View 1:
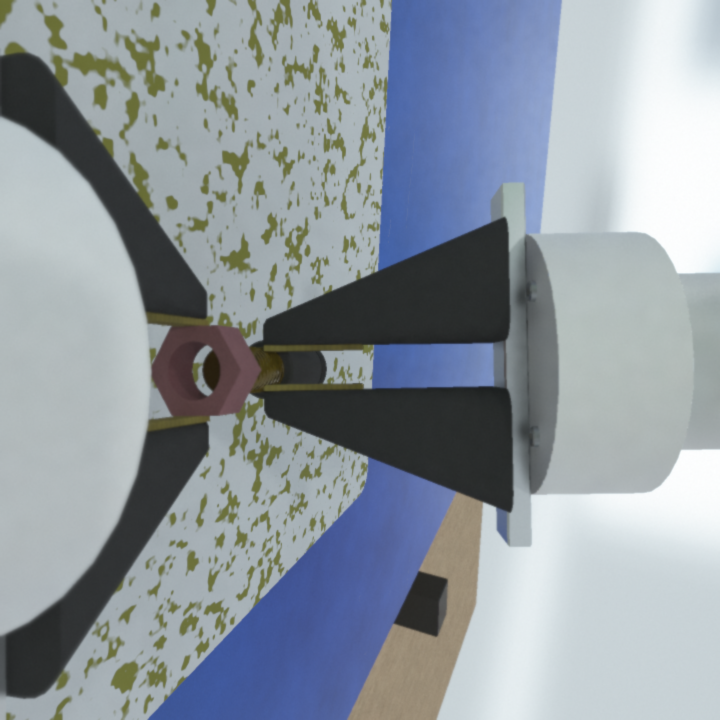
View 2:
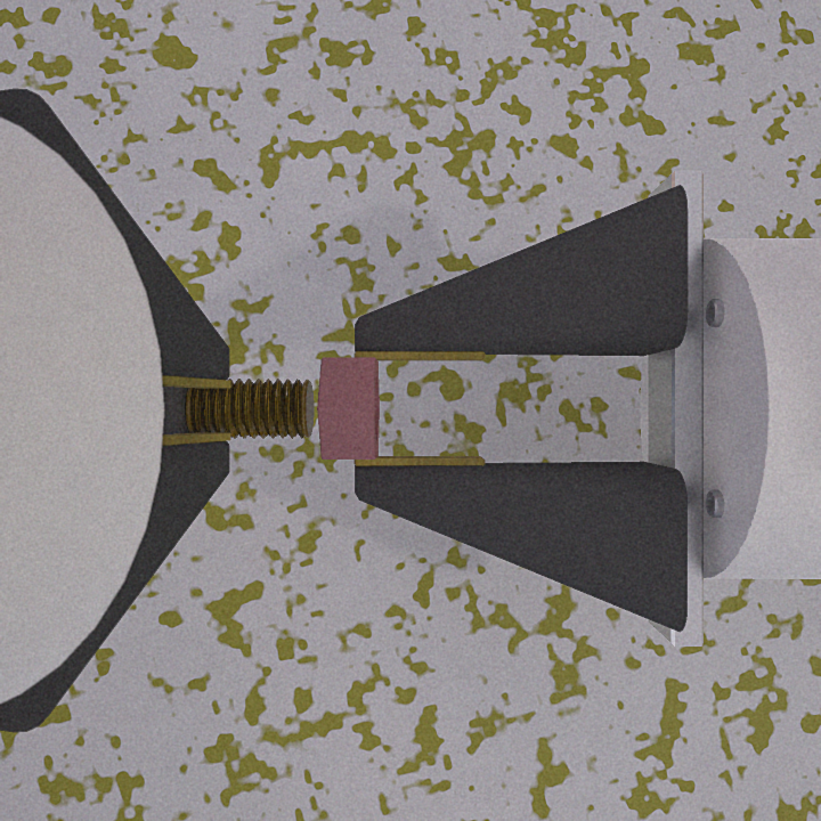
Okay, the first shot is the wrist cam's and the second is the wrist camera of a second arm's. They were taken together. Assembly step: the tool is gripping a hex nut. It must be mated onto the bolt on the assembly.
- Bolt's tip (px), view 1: x=223, y=370
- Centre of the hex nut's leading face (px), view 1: x=217, y=370
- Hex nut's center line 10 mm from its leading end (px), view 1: x=194, y=370
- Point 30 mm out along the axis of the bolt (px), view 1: x=146, y=371
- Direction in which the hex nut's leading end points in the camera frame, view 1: [0.28, 0.01, 0.96]
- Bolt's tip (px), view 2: x=310, y=408
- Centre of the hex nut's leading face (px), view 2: x=324, y=408
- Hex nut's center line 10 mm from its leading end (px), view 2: x=375, y=408
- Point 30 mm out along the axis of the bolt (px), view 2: x=463, y=408
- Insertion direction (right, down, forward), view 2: [-1.00, 0.00, 0.01]
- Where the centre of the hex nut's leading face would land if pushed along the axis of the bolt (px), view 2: x=310, y=408
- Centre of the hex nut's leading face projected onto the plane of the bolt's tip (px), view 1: x=223, y=370

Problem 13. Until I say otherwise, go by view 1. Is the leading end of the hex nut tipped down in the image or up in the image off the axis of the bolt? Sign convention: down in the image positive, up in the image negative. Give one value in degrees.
0

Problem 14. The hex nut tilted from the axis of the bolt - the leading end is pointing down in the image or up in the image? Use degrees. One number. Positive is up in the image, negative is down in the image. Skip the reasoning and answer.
0

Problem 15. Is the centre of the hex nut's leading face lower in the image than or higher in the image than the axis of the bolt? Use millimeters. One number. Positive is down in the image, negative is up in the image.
0
